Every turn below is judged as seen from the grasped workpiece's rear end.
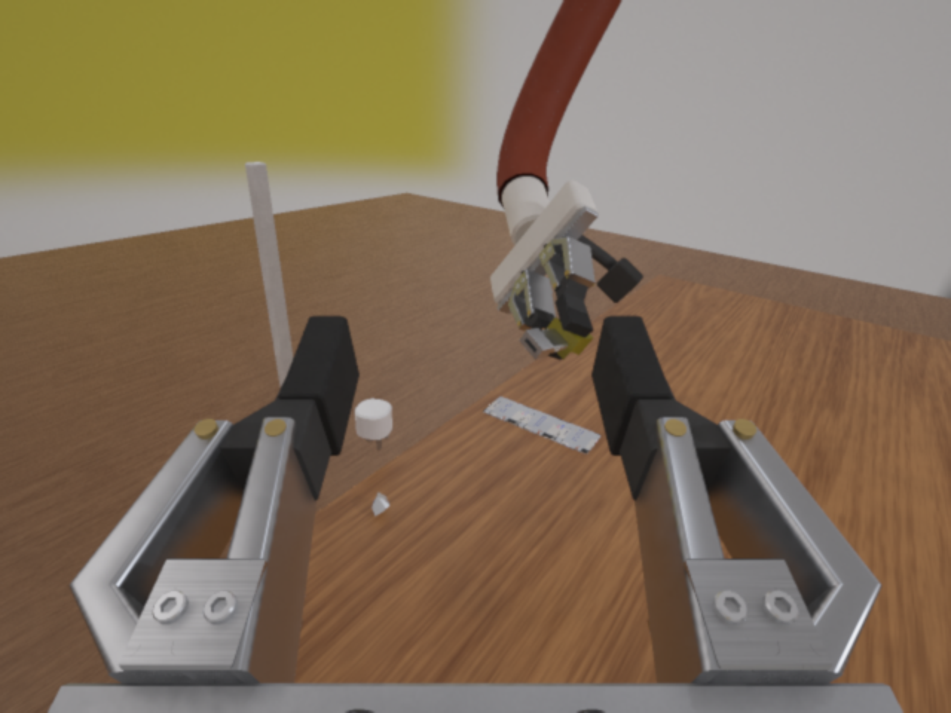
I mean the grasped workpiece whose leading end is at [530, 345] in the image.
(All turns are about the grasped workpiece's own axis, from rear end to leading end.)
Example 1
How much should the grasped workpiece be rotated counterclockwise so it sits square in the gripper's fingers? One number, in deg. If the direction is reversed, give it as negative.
7.5

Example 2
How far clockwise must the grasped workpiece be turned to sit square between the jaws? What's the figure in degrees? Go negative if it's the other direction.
-7.5
